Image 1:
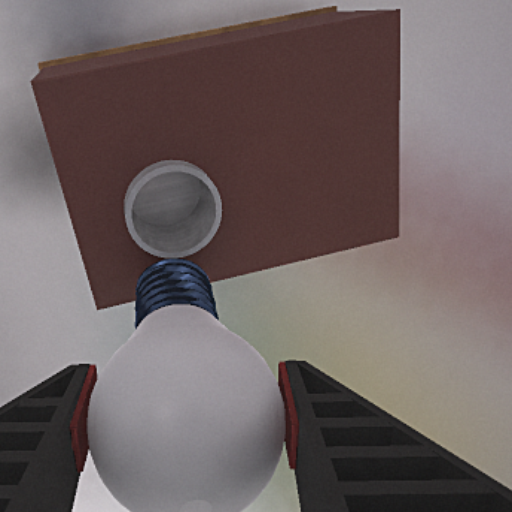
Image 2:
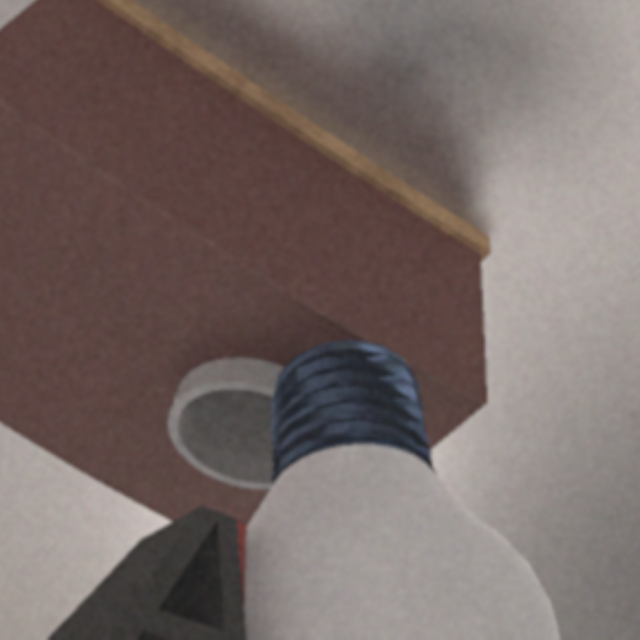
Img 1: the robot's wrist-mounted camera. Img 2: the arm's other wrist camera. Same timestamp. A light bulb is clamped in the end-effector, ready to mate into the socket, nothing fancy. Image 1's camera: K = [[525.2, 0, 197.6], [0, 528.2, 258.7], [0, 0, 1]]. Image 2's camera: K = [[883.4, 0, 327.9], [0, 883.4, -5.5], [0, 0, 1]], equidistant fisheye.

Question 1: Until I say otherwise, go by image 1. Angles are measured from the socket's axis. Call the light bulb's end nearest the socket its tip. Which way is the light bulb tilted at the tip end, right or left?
Right
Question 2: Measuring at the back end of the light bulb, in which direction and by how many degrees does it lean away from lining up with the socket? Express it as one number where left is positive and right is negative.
+7.2°
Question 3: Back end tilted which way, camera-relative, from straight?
Away from the camera.
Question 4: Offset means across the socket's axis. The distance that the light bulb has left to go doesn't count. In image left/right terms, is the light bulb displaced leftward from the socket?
Yes
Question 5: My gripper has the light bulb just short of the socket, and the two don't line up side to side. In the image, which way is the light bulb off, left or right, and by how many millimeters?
Left, 5.9 mm
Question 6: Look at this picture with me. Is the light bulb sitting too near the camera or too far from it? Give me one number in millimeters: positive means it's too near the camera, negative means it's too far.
-15.9 mm
